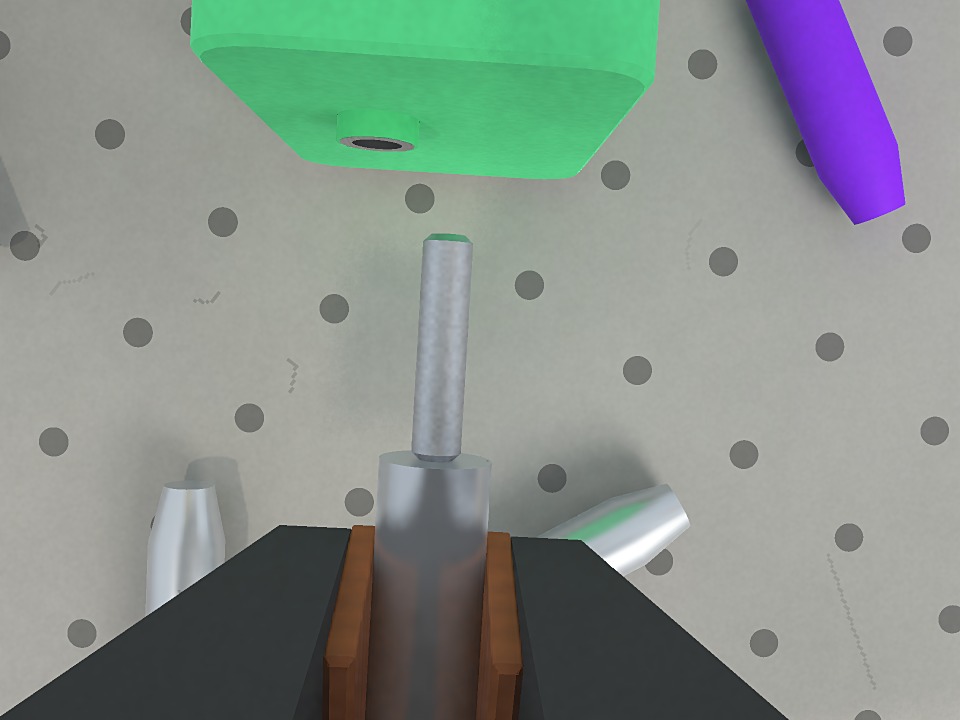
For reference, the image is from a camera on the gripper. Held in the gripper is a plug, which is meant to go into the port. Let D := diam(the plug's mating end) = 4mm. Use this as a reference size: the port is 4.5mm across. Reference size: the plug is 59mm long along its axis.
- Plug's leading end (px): [448, 235]
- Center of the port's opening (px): [377, 144]
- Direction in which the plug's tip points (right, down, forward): [0.06, -1.00, -0.05]
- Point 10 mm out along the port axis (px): [371, 255]
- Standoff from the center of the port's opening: 0.0086 m
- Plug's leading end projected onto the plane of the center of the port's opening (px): [454, 125]
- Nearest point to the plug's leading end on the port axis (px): [372, 239]

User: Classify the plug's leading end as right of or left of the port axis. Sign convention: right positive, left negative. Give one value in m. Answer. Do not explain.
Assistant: 0.0064

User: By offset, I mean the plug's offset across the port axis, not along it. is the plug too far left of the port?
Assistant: no

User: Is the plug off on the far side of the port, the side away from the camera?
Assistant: No
